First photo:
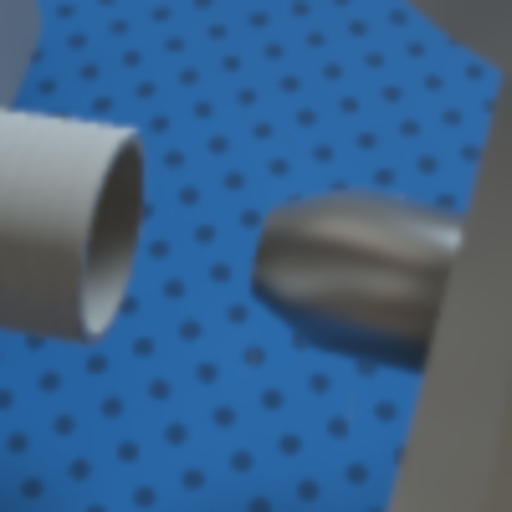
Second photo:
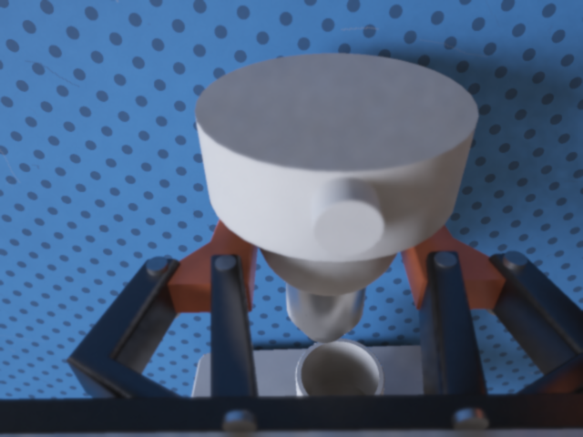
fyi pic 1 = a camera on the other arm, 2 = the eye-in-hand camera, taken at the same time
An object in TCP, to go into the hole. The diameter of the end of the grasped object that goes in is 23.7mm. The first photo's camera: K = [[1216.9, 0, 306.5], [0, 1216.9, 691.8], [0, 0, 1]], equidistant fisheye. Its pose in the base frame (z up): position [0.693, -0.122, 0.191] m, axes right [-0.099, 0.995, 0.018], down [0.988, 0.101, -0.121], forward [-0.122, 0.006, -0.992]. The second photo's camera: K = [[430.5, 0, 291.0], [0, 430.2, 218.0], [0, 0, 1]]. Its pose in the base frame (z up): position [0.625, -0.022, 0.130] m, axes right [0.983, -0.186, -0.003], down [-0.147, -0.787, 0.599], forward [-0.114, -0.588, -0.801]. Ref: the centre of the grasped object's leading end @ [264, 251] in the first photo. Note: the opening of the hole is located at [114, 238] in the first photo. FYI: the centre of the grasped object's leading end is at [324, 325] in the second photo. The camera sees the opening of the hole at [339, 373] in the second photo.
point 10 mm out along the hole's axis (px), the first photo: [186, 251]
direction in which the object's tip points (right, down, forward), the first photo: [-0.97, -0.26, 0.05]
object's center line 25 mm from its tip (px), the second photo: [326, 271]
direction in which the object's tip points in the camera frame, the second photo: [0.02, 0.78, 0.63]
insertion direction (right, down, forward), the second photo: [0.06, 0.80, 0.60]
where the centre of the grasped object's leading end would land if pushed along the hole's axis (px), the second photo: [324, 361]
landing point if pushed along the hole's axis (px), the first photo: [128, 226]

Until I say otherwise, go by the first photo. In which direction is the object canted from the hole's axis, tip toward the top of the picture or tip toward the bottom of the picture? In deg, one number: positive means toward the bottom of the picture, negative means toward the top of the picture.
-0.8

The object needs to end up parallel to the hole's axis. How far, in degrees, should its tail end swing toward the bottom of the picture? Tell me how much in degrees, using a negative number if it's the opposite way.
-0.8

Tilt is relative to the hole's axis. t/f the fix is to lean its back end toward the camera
false

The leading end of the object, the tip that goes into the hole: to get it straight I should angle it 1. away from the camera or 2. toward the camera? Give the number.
2

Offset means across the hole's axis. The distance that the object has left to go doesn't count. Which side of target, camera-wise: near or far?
Far.

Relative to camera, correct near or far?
Near
